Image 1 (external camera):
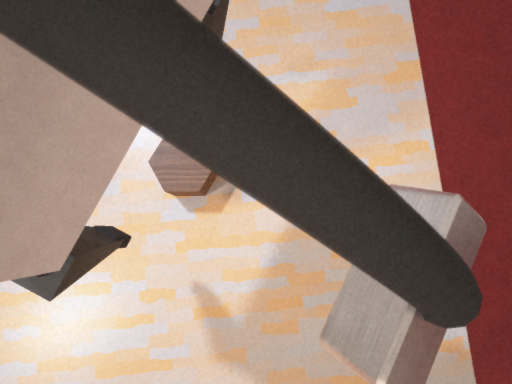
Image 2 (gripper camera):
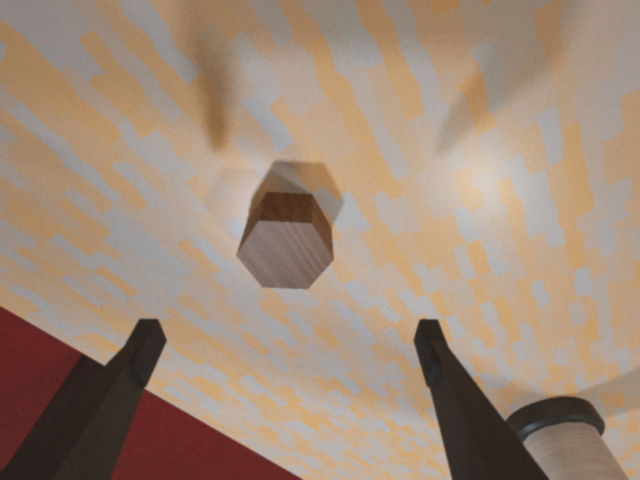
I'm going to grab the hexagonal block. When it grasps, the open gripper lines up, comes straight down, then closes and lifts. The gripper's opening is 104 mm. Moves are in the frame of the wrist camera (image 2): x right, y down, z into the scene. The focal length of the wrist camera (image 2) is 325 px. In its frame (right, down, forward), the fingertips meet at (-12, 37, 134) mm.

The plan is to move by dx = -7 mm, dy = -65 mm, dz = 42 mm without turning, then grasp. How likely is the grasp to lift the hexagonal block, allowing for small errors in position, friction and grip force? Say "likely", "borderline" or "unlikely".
unlikely
